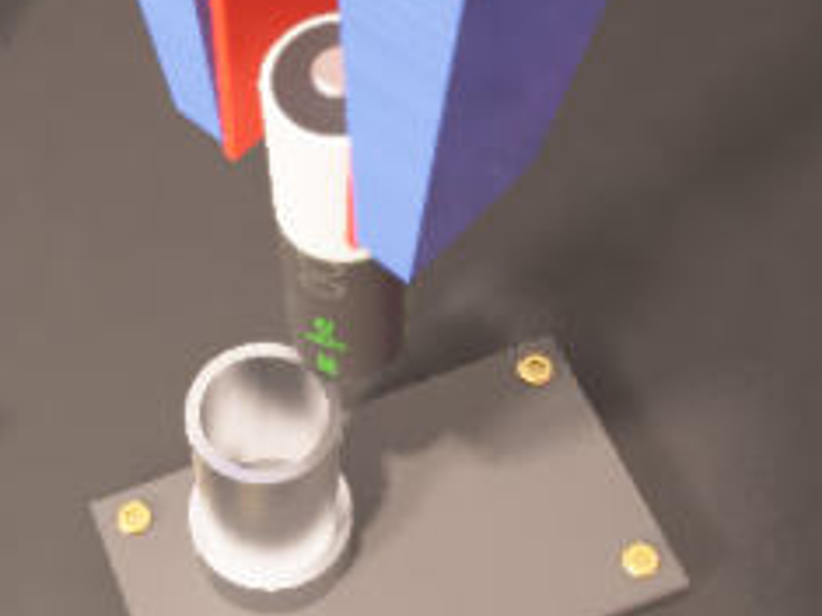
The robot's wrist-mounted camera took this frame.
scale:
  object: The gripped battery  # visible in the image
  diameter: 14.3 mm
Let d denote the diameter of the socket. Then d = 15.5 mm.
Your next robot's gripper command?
Tilt the gripped battery's tail end 2° right and 3° to the far side, pivoting on its tip. Shift the gripped battery 10 mm left and 9 mm to the near side. Then push it straight in.
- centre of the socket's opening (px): (263, 411)
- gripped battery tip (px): (349, 325)
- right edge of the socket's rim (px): (327, 411)
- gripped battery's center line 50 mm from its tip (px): (340, 76)
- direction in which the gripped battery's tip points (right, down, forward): [0.13, 0.40, 0.91]
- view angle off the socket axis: 26°
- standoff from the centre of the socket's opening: 4 mm
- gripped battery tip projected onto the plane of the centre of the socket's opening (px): (349, 341)
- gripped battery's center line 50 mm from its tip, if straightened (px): (361, 53)
